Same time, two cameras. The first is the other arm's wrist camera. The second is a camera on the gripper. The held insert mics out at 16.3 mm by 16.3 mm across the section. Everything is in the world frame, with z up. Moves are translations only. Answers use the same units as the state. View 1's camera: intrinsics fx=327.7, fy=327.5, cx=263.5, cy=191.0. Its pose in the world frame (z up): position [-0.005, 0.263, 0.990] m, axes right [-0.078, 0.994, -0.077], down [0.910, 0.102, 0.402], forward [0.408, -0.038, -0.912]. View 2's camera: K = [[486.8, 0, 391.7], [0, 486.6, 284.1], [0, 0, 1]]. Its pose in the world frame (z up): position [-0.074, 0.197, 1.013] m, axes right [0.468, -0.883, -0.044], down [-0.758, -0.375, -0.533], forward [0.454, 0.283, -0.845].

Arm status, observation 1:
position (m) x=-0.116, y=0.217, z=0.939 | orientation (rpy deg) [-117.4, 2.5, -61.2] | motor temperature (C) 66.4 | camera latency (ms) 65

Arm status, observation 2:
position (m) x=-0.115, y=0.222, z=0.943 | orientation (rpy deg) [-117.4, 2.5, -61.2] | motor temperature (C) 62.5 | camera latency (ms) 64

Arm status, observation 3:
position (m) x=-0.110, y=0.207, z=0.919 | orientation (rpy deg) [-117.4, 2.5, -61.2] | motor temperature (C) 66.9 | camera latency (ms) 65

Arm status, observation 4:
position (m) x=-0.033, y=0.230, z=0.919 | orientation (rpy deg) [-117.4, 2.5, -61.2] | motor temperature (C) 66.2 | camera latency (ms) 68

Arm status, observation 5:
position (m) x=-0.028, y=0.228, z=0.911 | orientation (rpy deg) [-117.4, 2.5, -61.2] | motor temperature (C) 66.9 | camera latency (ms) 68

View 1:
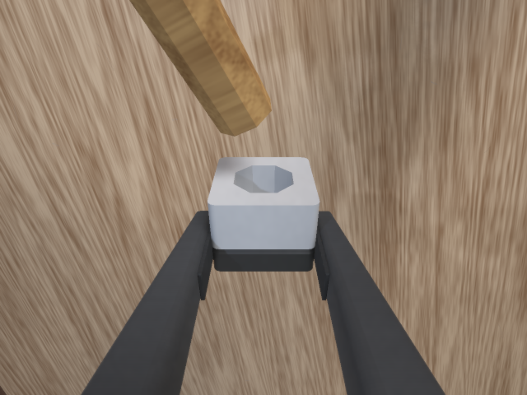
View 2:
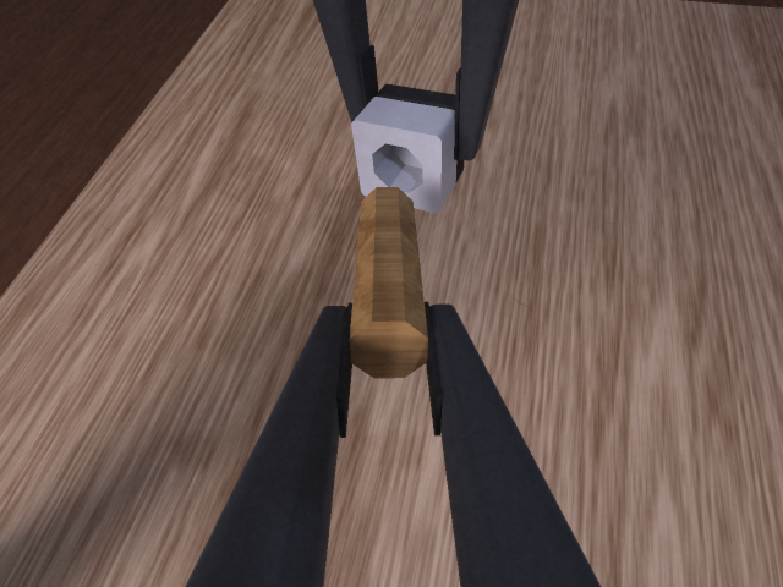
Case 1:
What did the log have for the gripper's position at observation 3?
x=-0.110, y=0.207, z=0.919

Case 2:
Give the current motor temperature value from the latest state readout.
66.9 C

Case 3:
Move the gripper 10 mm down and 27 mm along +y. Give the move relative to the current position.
x=0.000, y=0.027, z=-0.010
